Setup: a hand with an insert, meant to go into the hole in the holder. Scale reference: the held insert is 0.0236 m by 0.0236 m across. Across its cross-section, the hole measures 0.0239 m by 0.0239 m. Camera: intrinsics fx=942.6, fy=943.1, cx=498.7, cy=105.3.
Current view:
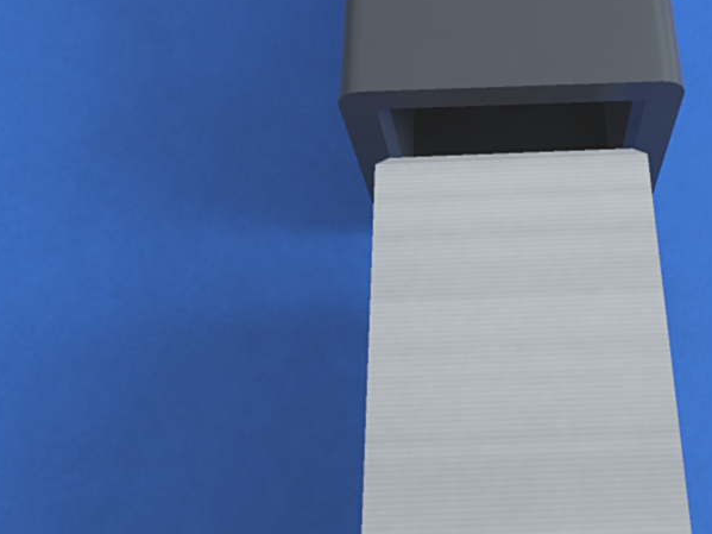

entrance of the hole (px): [512, 162]
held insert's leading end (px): [512, 201]
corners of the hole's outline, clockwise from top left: [388, 113], [634, 105], [613, 201], [412, 208]
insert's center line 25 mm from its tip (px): [523, 471]
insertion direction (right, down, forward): [-0.03, -0.88, 0.48]
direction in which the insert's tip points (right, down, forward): [-0.03, -0.88, 0.48]
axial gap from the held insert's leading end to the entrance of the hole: 7.3 mm
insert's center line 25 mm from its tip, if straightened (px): [523, 471]
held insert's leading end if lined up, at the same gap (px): [514, 225]

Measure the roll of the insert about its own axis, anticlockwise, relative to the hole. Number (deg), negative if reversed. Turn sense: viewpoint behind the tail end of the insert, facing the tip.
1

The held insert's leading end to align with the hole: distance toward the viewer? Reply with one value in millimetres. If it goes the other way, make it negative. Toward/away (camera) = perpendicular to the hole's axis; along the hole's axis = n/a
-6.5
